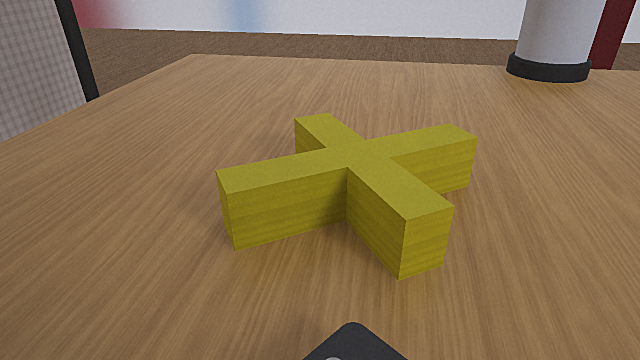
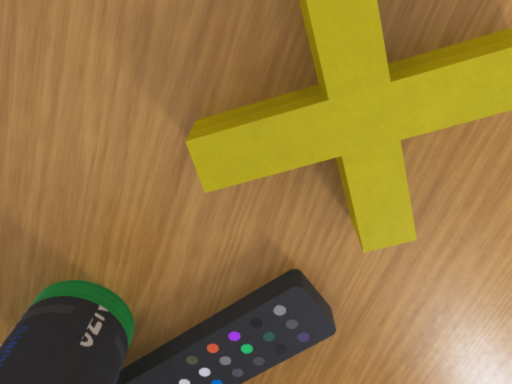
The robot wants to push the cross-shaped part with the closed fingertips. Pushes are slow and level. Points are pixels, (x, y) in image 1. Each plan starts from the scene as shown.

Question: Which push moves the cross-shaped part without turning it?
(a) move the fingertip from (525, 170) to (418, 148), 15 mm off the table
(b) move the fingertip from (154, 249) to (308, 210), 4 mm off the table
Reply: (b)
